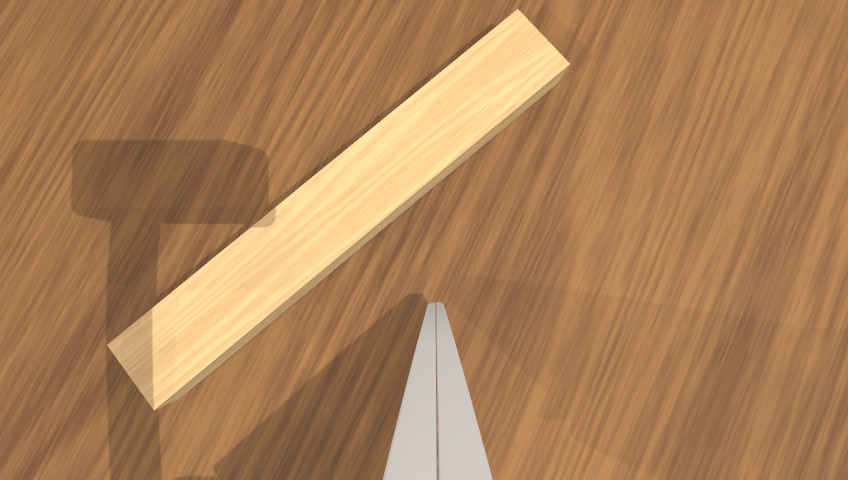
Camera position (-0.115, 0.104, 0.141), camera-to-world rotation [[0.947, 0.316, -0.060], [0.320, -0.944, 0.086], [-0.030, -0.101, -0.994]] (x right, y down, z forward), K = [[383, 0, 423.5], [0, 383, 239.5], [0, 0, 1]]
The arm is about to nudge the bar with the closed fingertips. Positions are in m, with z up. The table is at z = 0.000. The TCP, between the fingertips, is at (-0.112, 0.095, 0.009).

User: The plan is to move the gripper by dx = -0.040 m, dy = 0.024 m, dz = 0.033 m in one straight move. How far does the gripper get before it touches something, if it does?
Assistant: All the way
